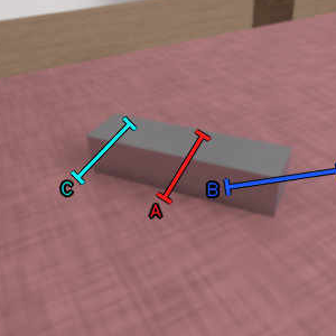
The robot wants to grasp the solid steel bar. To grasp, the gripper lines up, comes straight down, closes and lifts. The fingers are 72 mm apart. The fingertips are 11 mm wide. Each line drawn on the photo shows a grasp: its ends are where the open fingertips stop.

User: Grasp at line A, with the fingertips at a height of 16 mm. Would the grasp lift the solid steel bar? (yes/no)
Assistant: yes
